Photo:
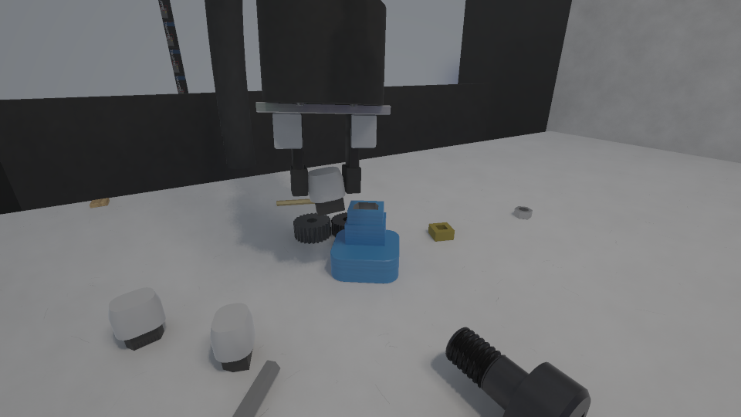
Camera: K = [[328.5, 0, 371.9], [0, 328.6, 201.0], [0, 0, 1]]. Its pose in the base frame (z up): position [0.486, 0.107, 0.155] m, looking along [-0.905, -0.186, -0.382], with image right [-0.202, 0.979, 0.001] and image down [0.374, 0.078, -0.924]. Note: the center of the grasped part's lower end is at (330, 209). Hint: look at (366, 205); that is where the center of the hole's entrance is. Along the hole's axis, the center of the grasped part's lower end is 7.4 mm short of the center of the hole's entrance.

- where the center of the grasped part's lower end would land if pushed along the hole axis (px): (330, 218)
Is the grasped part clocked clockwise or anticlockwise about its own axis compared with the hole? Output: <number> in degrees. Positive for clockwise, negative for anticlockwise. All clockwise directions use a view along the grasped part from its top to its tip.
-21
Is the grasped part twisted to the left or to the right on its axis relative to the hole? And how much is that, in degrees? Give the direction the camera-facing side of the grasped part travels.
right, 21°
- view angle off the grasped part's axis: 68°
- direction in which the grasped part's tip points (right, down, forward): [0.11, 0.92, 0.38]
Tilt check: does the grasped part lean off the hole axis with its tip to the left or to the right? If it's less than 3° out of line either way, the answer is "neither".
right
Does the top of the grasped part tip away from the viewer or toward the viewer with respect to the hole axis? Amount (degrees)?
away, 1°
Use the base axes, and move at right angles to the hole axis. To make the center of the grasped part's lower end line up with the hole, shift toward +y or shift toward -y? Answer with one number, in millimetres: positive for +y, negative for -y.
20
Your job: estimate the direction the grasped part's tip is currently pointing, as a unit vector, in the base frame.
[-0.02, 0.11, -0.99]
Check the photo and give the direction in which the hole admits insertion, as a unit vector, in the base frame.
[0.00, 0.00, -1.00]
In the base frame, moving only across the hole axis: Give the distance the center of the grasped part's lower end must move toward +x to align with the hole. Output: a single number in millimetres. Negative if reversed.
-29
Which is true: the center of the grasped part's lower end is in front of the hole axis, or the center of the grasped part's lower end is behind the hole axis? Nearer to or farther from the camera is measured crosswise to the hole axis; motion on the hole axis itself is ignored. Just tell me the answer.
in front
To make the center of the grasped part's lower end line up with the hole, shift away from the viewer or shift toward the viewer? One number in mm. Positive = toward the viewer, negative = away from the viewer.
-23
